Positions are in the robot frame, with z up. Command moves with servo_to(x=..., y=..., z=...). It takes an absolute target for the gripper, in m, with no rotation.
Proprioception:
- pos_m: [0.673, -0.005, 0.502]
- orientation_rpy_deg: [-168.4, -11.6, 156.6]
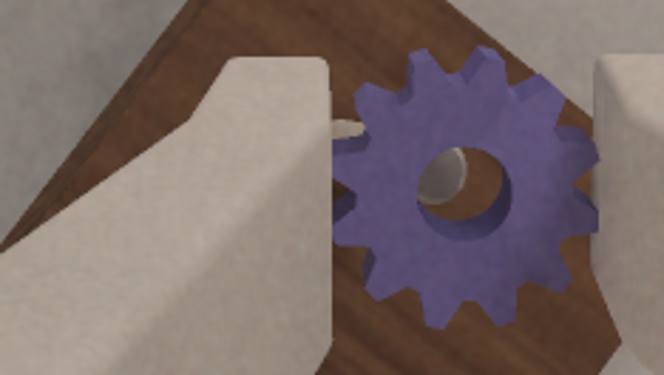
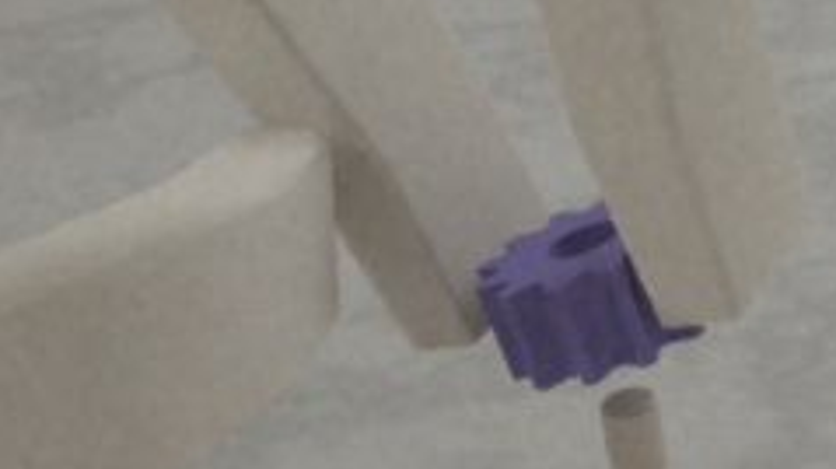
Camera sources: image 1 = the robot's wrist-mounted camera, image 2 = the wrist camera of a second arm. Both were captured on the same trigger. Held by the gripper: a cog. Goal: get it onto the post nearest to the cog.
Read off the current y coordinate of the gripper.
-0.005
